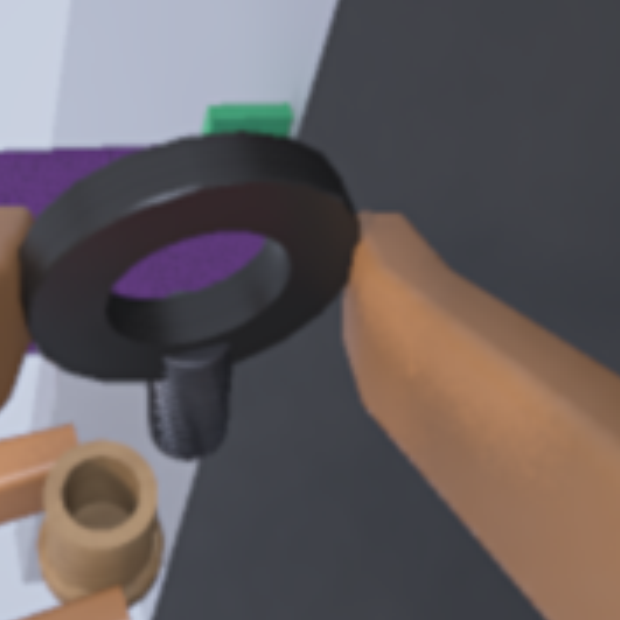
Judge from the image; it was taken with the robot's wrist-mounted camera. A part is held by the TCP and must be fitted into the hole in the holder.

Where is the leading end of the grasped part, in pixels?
(188, 426)
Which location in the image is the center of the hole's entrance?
(101, 492)
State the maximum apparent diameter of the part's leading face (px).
79 px
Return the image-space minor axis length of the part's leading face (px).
71 px
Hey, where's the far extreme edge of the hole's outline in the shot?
(104, 456)
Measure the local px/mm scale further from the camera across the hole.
7.3
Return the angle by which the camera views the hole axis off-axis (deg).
22°
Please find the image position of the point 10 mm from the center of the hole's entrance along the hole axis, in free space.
(101, 462)
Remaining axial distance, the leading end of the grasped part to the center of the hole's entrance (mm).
17 mm
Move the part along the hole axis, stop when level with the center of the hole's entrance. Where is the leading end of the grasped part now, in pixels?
(181, 482)
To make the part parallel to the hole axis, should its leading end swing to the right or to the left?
Left
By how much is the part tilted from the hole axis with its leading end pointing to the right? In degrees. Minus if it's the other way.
3
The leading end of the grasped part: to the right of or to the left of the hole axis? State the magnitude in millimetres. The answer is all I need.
Right, 10 mm
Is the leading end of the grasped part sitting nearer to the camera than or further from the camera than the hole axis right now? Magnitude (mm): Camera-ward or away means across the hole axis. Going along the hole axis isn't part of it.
Further, 2 mm
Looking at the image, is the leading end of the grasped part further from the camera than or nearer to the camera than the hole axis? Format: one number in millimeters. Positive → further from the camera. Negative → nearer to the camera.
2
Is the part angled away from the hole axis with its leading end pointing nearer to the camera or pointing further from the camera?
Nearer
